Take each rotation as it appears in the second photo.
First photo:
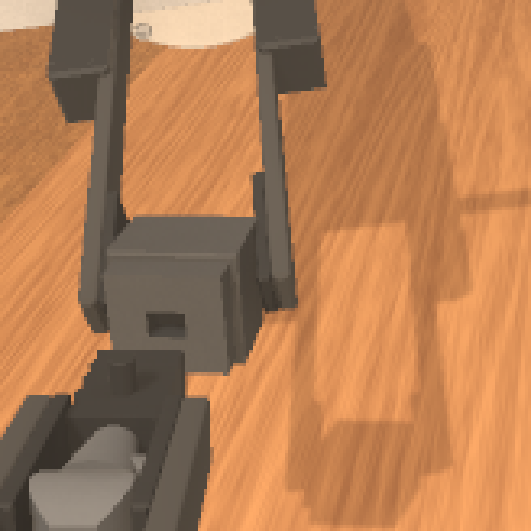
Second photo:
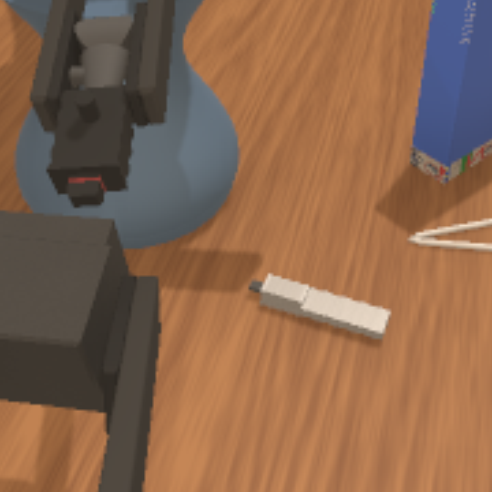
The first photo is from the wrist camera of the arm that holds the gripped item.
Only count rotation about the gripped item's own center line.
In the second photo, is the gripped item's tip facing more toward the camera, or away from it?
toward
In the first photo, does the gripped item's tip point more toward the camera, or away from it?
away
